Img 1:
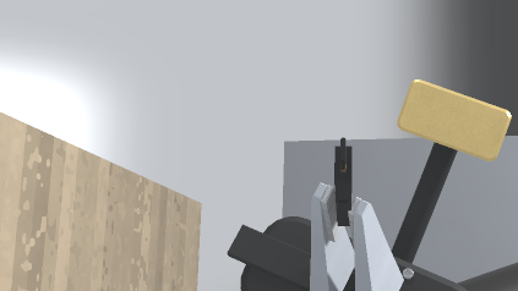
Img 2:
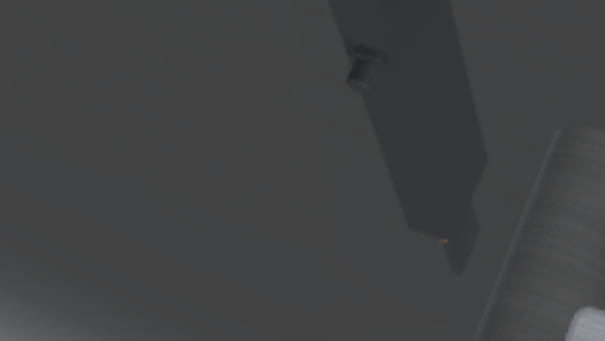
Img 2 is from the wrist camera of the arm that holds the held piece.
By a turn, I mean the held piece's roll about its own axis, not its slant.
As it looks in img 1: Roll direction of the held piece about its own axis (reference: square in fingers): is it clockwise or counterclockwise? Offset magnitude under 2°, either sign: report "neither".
Counterclockwise
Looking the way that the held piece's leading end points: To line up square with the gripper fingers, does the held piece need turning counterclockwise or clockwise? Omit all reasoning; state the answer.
Counterclockwise
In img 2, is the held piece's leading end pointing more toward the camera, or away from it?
Away
